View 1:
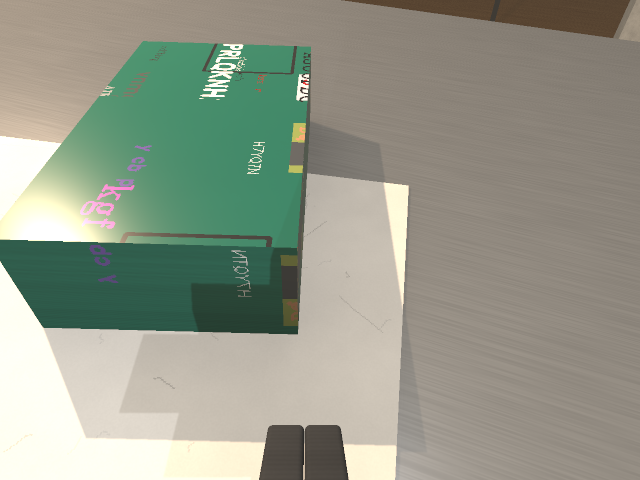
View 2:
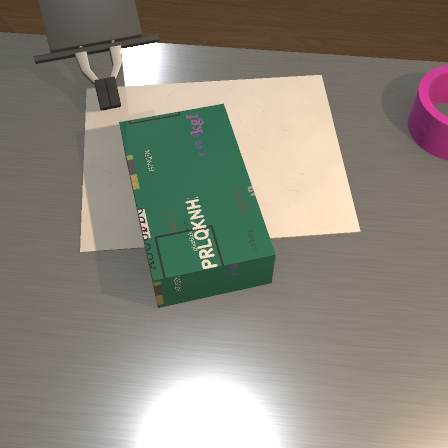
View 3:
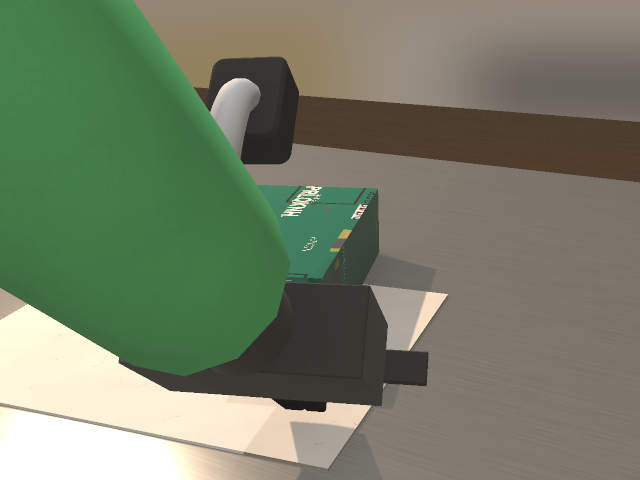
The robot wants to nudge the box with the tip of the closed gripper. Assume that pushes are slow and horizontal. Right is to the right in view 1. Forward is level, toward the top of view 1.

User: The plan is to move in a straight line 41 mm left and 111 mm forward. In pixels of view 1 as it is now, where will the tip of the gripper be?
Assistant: (224, 224)

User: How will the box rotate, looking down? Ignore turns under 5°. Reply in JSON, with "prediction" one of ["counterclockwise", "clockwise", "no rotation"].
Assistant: {"prediction": "no rotation"}
